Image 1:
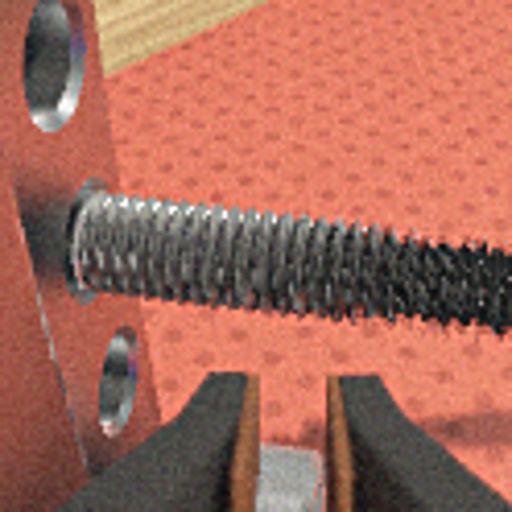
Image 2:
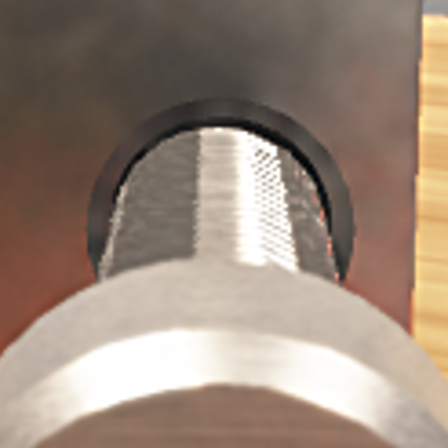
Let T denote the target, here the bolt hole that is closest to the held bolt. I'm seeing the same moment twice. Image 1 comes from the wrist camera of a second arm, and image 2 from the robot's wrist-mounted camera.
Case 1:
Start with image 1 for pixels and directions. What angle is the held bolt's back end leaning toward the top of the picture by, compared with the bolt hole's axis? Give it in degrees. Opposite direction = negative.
0
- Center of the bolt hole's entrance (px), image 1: [90, 241]
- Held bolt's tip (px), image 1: [90, 241]
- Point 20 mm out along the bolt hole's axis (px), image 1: [189, 252]
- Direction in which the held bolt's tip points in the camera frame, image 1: [-0.98, -0.12, 0.14]
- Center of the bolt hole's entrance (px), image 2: [220, 230]
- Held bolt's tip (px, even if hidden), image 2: [217, 229]
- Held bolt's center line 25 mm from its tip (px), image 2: [217, 291]
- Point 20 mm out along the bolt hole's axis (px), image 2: [220, 278]
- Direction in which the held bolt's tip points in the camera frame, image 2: [-0.02, -0.19, 0.98]
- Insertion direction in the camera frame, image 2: [-0.02, -0.18, 0.98]
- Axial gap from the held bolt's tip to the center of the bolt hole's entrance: 0.2 mm
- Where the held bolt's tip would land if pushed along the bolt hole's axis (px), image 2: [217, 228]
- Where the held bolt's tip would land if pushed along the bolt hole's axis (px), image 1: [89, 241]
